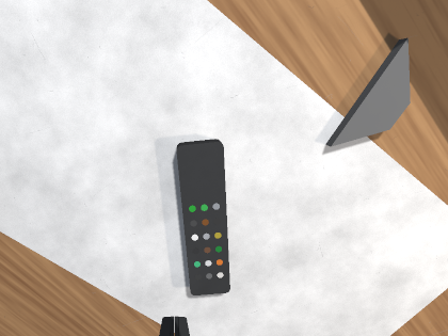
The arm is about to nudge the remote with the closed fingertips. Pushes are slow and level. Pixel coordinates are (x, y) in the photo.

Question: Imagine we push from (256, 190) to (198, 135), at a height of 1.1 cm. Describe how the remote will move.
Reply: It slides, and turns counterclockwise by about 10° (seen from above).
